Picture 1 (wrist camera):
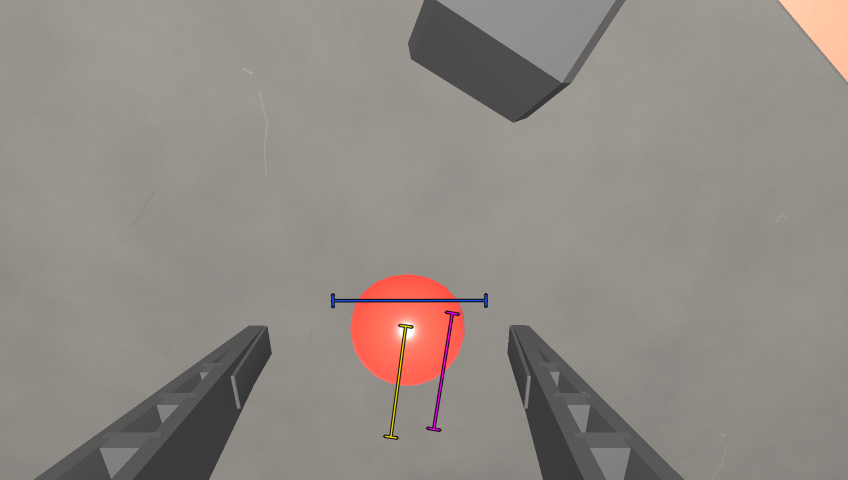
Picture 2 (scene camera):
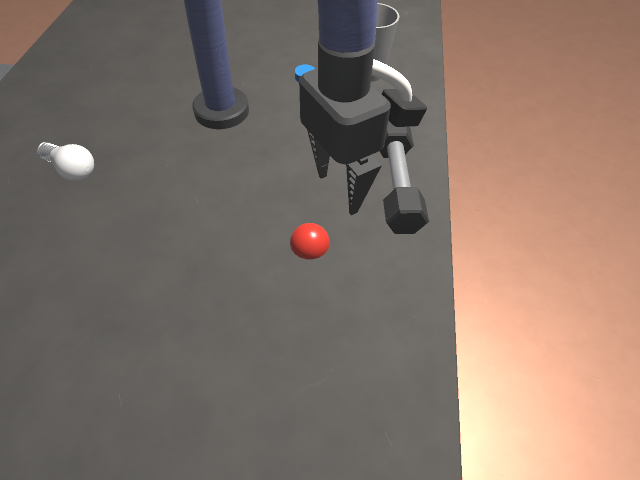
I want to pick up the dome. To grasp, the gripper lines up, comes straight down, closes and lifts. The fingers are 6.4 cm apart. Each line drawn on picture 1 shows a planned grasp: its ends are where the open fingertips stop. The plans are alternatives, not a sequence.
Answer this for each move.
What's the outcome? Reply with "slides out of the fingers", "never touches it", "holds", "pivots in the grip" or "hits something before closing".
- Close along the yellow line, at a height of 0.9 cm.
hits something before closing
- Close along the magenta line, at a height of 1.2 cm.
hits something before closing
